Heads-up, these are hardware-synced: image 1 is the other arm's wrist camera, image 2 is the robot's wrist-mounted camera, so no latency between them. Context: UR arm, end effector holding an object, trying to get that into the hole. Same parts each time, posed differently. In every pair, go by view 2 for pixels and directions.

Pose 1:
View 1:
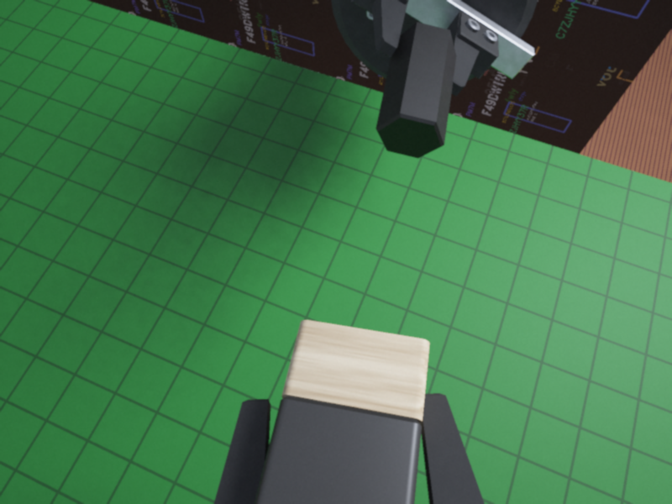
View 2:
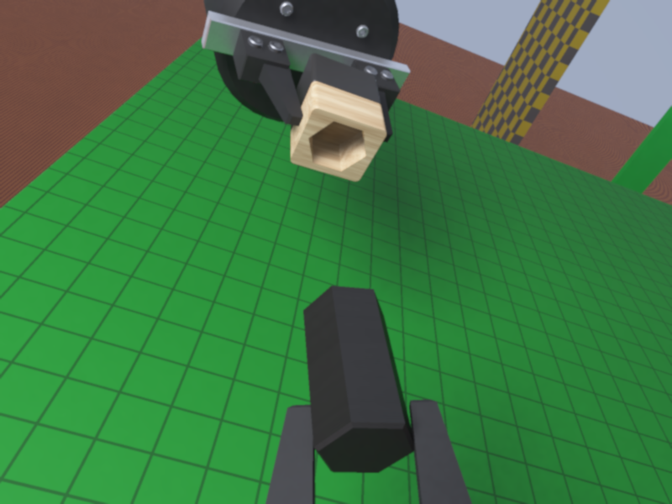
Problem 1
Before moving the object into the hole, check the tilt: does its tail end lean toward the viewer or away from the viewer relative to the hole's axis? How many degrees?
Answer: Toward, 9°
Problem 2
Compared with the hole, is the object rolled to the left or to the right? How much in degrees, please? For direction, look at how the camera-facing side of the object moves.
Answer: Left, 10°
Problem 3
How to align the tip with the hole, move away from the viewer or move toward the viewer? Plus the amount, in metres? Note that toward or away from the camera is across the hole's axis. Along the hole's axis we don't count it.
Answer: Away, 0.0023 m
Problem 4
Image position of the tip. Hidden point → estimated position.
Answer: (344, 311)
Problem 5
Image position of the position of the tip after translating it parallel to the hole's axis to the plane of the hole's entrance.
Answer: (331, 142)
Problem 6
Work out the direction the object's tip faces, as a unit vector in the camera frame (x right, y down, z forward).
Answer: [-0.11, -0.64, 0.76]

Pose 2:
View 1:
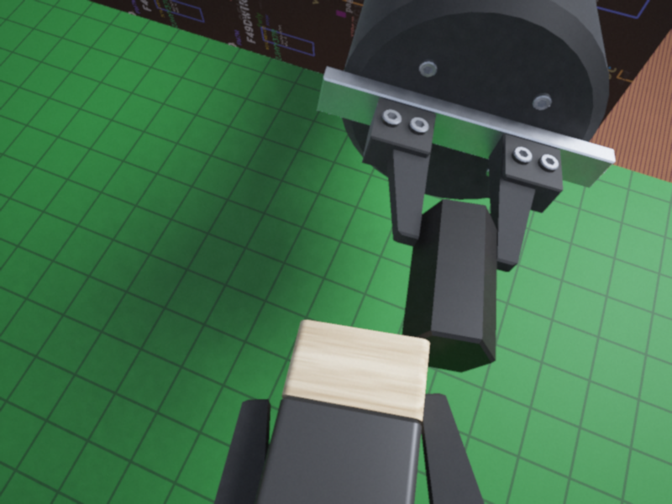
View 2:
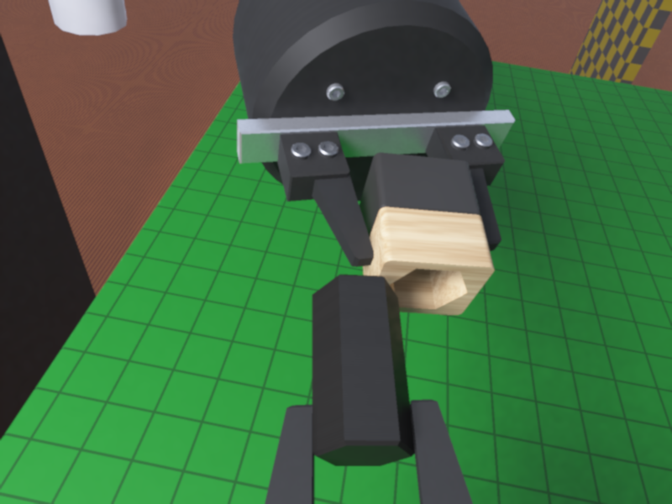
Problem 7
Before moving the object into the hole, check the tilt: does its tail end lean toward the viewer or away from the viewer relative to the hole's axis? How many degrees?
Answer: 0°
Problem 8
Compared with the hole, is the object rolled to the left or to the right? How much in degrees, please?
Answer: Left, 2°
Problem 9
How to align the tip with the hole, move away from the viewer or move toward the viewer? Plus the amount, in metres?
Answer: Away, 0.0061 m
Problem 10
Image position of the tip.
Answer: (355, 293)
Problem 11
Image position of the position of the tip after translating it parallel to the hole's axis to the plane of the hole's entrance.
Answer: (354, 284)
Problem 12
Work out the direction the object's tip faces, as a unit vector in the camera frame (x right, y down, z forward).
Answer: [-0.03, -0.82, 0.58]

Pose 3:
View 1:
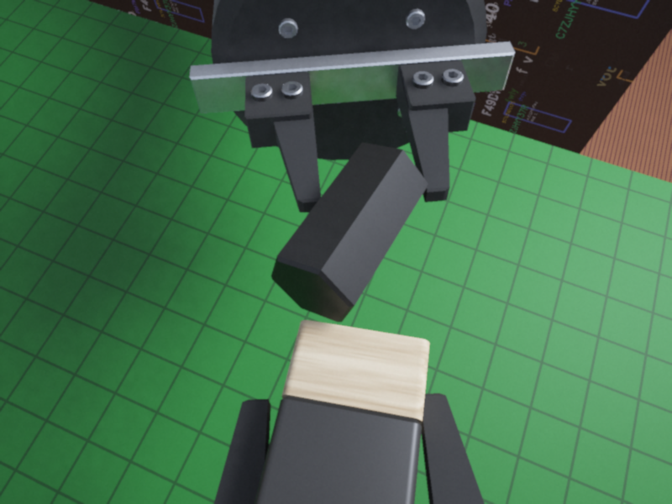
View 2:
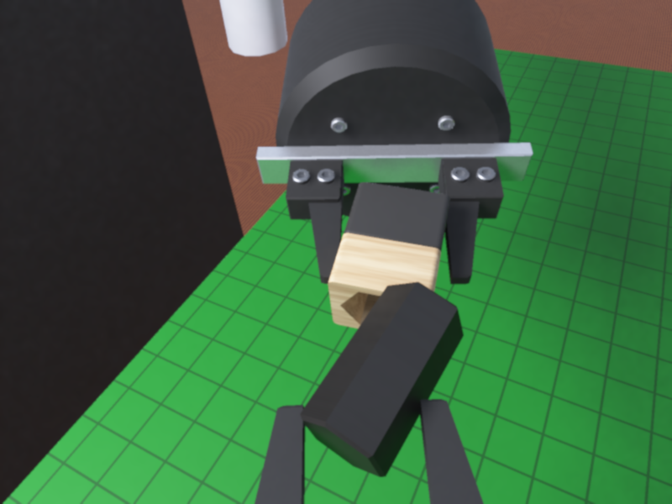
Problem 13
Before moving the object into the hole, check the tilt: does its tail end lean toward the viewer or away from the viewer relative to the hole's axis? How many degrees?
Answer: Away, 1°
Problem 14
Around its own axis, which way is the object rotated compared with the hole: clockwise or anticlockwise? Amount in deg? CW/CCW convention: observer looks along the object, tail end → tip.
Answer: Clockwise, 13°
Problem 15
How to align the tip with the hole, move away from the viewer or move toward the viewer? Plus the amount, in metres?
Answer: Away, 0.0166 m
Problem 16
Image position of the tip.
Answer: (426, 307)
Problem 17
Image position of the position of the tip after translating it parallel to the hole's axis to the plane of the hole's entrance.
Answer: (429, 292)
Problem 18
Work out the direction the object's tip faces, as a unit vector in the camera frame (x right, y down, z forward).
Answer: [0.55, -0.70, 0.46]

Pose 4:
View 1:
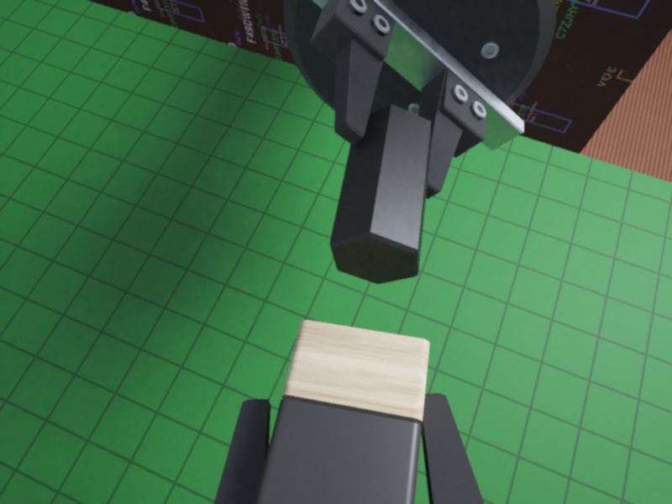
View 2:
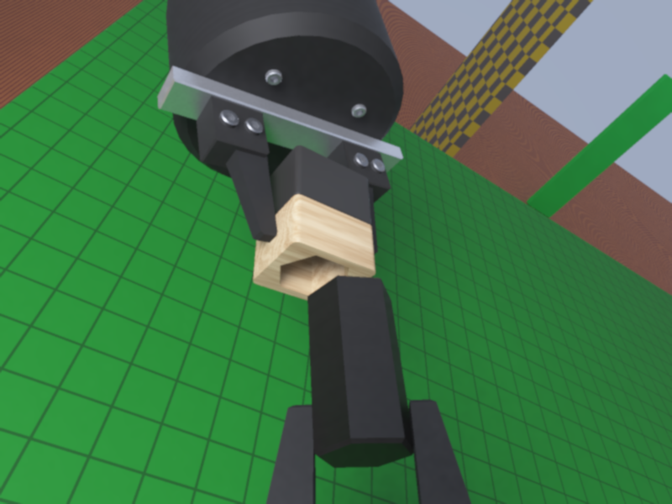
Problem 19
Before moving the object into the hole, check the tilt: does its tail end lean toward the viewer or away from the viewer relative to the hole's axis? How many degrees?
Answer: Toward, 2°
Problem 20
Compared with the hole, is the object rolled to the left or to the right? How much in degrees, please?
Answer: Left, 23°
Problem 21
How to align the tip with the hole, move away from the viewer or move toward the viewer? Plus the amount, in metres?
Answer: Away, 0.0132 m
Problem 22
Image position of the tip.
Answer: (349, 295)
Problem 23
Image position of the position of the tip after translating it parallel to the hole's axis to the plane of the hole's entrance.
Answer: (347, 249)
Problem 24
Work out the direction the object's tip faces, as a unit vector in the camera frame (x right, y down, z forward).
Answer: [-0.07, -0.80, 0.60]

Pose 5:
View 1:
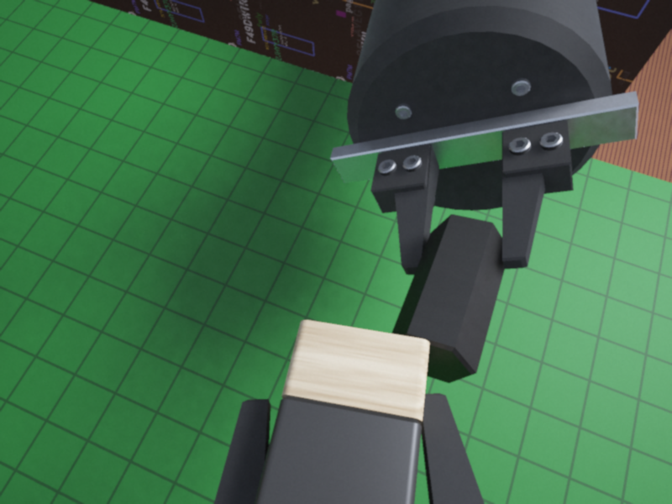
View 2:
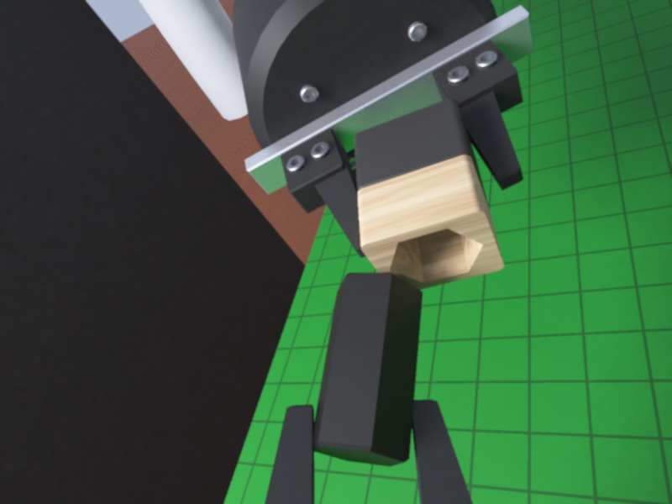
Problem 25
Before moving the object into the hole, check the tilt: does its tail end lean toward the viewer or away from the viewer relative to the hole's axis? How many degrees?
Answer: Away, 4°
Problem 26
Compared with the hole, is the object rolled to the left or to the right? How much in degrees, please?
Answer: Right, 7°
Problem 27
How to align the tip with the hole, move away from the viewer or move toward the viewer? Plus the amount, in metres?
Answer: Toward, 0.0076 m
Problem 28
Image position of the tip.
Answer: (378, 289)
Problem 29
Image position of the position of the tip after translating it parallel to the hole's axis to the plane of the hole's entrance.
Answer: (378, 281)
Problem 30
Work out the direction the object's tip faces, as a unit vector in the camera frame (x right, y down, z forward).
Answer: [0.16, -0.86, 0.49]
